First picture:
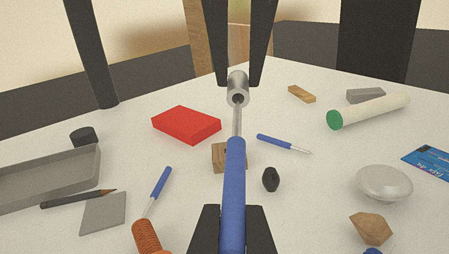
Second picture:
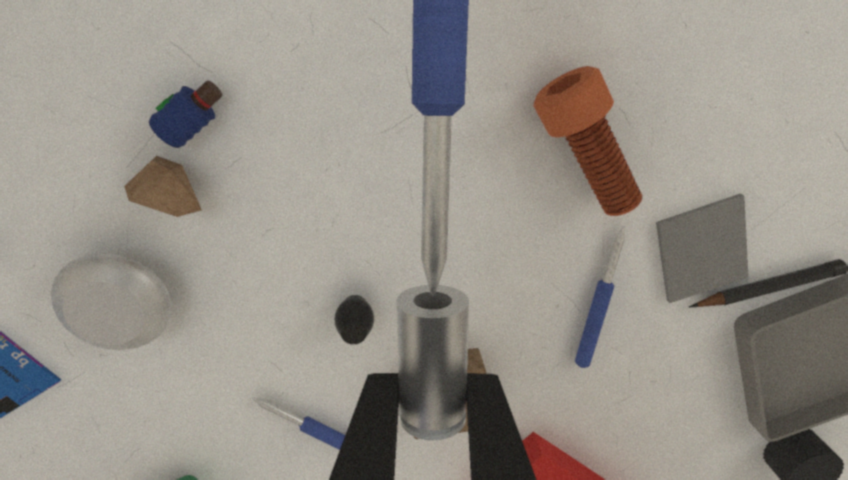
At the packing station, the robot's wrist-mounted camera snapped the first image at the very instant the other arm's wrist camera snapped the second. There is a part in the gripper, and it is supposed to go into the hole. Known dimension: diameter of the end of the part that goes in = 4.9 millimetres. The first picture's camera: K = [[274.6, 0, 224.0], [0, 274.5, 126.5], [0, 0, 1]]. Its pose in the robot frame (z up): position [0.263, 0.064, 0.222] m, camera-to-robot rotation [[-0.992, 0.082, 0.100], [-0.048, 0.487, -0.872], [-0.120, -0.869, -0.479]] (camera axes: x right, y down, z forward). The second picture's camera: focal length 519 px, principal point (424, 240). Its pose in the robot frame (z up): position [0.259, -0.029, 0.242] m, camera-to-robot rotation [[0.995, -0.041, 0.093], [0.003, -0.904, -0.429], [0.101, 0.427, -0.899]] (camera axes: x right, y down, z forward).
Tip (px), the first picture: (237, 101)
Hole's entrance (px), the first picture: (238, 98)
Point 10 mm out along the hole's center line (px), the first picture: (238, 107)
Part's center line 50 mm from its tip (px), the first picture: (235, 166)
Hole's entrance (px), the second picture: (432, 300)
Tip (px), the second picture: (432, 295)
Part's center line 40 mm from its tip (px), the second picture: (438, 73)
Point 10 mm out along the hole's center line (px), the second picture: (432, 250)
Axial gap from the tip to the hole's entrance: 0.2 mm
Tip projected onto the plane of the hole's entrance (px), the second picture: (432, 296)
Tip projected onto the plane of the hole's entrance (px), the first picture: (237, 101)

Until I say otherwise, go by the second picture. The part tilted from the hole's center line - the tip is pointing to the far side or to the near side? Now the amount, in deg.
Near side, 6°

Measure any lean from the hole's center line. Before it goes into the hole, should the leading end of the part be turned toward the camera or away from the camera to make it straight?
away

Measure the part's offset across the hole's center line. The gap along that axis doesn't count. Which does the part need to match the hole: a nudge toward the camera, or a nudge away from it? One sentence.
It needs a nudge toward the camera.

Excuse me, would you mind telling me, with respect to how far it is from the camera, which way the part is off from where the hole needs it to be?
Too far from the camera

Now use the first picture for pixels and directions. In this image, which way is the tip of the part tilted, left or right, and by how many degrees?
Right, 2 degrees
